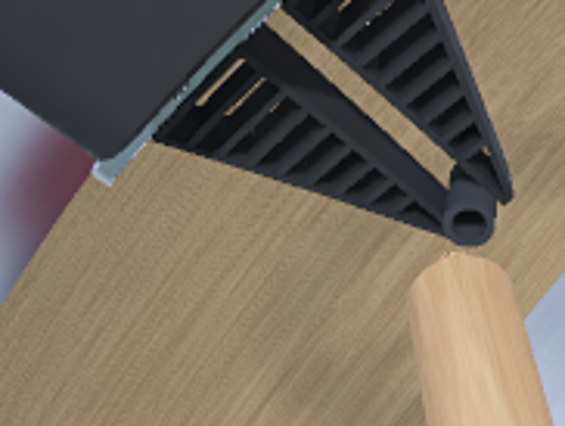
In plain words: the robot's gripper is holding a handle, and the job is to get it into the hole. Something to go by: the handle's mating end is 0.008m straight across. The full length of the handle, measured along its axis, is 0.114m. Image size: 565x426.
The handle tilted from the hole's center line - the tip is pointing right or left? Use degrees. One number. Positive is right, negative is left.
-10.2
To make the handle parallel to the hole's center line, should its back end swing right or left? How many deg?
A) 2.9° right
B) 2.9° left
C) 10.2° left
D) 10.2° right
C
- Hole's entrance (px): [469, 225]
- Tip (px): [452, 265]
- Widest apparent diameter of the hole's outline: 35 px
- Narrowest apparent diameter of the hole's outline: 31 px
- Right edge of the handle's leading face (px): [469, 266]
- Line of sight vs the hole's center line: 28.7°
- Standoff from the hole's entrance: 19.7 mm
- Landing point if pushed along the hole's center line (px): [457, 223]
